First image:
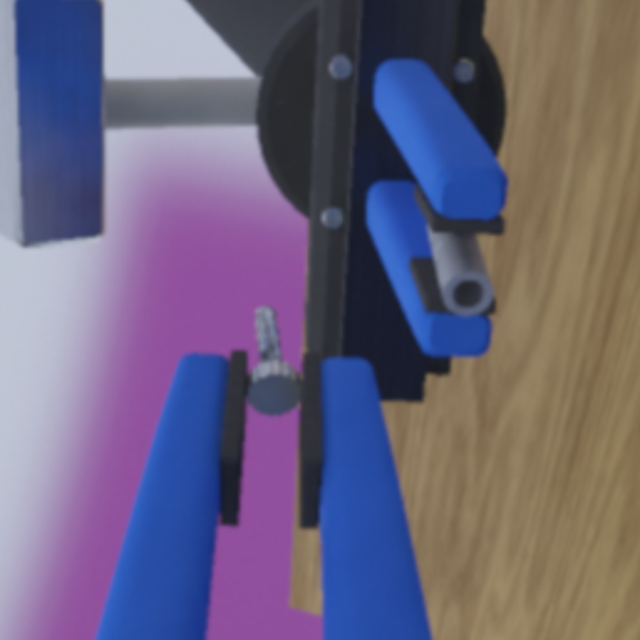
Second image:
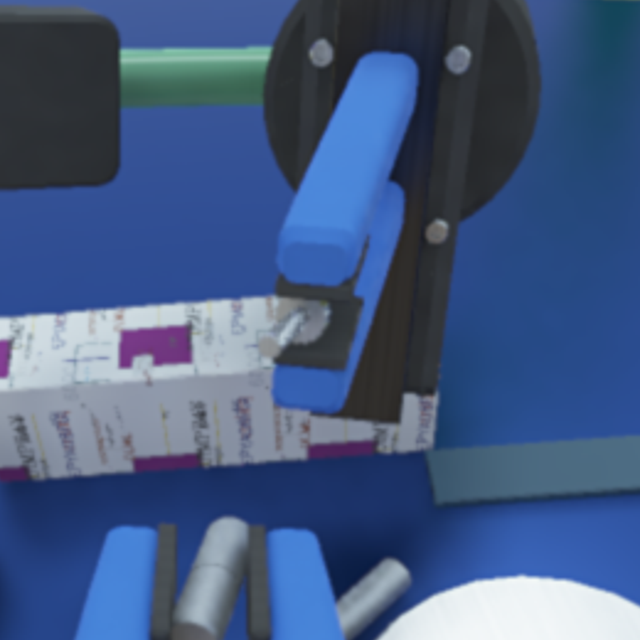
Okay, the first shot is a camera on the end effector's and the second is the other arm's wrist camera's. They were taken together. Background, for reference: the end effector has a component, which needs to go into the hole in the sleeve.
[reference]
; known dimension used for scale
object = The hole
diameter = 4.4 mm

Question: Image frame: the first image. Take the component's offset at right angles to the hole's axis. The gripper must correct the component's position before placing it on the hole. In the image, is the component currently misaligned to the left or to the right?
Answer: To the left

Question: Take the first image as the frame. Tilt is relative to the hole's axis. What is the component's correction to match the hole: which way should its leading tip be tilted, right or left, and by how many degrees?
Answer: Right, 4.3 degrees

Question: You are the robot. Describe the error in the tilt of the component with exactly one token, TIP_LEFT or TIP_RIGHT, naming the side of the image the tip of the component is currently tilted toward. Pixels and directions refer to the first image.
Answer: TIP_LEFT

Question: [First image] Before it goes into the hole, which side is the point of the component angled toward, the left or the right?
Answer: It's angled toward the left.

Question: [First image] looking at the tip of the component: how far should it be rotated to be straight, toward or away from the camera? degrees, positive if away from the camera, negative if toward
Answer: +7.5°

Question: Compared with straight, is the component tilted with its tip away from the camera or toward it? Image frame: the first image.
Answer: It's tilted with its tip toward the camera.
